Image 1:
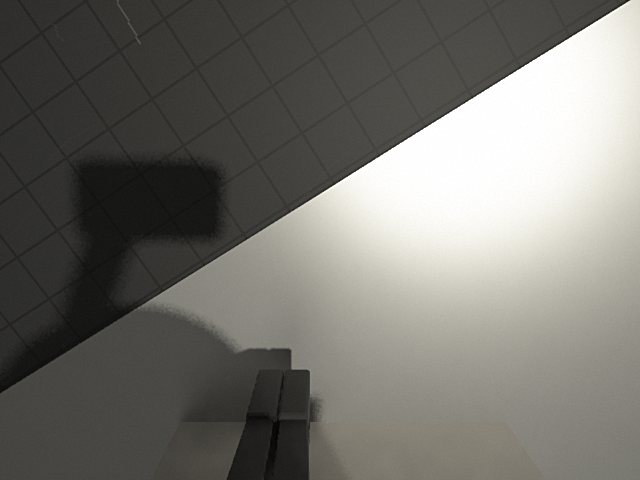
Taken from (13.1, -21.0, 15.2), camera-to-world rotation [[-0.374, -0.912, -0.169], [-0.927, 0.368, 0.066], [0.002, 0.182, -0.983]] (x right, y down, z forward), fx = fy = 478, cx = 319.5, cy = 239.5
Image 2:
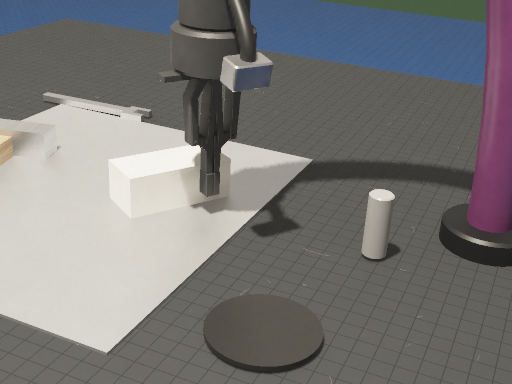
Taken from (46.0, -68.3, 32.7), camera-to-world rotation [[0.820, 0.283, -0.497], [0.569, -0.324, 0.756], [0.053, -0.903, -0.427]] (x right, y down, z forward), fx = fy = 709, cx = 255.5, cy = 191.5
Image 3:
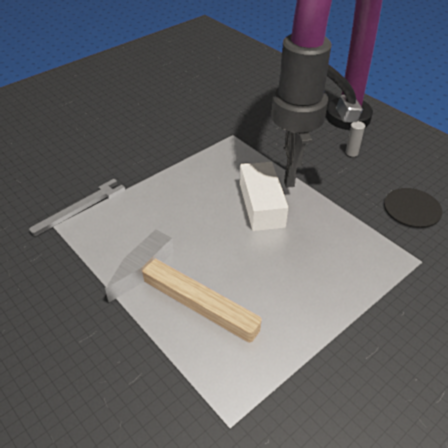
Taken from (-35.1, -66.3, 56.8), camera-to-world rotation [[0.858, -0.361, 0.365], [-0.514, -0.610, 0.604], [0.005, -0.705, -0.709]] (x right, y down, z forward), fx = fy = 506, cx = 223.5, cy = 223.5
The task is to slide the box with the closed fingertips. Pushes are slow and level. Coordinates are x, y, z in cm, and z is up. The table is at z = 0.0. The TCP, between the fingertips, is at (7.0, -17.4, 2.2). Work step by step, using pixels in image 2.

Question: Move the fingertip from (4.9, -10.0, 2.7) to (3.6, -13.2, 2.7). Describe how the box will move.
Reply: Center of mass: (170, 178)
Path: (236, 160) to (208, 166)
Looking along the push, its line passes 0.1 cm left of the center of mass.
That leaves almost no lever to turn it.
Answer: It slides along with almost no turn.
